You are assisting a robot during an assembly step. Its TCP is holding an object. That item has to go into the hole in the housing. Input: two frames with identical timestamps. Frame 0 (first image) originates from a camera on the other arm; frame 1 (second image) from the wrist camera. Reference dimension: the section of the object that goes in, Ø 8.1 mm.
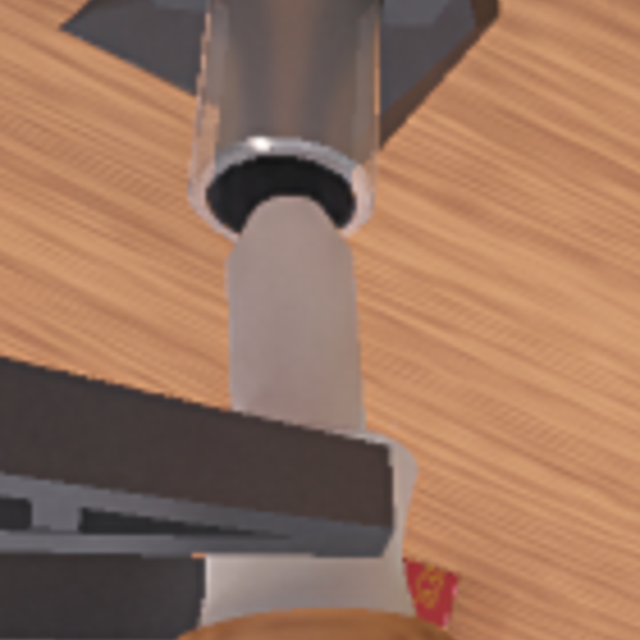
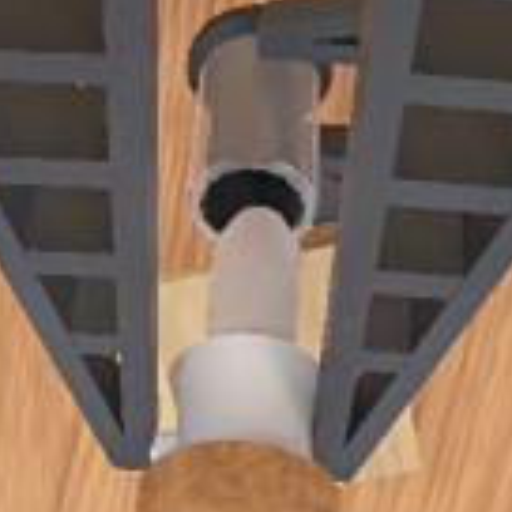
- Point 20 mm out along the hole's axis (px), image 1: (263,474)
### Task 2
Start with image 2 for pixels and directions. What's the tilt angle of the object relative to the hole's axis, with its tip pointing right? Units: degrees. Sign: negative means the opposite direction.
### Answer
1
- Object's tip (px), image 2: (259,223)
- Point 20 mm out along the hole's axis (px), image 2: (243,364)
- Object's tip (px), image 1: (288,216)
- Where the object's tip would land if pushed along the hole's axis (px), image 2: (260,211)
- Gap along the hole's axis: 1.7 mm
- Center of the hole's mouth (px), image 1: (281,201)
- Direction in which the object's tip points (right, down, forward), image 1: [-0.05, -0.79, 0.61]
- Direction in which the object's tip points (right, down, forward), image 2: [0.06, -0.86, 0.50]
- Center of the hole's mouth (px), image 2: (252,207)
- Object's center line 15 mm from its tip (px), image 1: (298,423)
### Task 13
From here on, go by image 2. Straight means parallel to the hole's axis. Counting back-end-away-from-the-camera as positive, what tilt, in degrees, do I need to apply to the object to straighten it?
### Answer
-5 degrees
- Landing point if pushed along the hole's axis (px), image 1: (289,195)
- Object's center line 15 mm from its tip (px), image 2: (250,350)
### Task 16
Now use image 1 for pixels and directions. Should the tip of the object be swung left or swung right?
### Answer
It should be swung right.
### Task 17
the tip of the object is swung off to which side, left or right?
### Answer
left
